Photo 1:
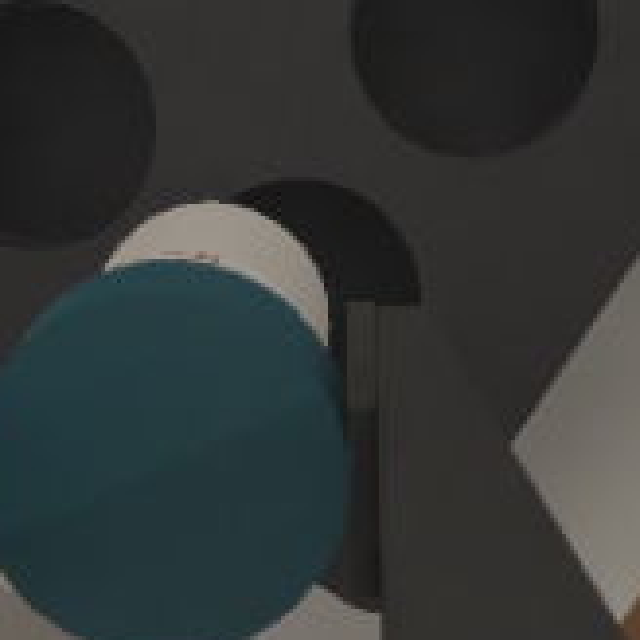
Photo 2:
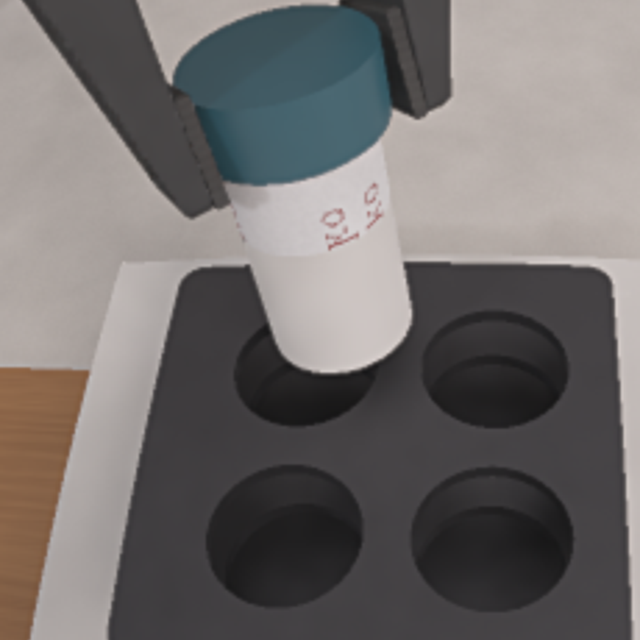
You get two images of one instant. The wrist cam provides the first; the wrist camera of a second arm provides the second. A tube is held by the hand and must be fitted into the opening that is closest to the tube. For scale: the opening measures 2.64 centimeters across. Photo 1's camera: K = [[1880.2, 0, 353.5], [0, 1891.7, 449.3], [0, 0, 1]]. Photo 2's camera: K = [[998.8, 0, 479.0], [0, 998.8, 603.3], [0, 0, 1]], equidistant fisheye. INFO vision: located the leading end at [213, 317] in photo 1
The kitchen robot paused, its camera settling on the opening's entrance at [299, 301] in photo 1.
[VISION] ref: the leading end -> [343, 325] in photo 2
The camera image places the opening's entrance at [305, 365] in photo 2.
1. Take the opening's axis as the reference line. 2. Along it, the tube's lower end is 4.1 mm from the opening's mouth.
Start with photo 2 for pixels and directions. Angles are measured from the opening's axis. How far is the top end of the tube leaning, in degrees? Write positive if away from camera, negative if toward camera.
+6°

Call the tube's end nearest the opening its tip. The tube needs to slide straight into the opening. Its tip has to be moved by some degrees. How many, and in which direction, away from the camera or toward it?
6 degrees, away from the camera.

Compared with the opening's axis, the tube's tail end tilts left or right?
left

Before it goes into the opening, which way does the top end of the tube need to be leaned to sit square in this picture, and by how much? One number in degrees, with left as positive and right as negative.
-3°

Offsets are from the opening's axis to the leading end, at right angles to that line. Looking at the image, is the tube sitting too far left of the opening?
No

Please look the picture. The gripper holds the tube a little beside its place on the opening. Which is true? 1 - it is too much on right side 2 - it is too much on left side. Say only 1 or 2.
1

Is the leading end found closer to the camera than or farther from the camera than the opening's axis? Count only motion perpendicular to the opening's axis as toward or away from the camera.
farther
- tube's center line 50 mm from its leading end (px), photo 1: [167, 455]
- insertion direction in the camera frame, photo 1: [0.02, -0.17, 0.99]
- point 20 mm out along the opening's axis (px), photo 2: [288, 293]
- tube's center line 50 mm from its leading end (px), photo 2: [283, 90]
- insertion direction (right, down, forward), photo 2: [0.00, 0.39, 0.92]
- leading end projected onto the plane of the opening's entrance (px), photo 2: [346, 339]
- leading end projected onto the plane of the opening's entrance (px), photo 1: [216, 313]
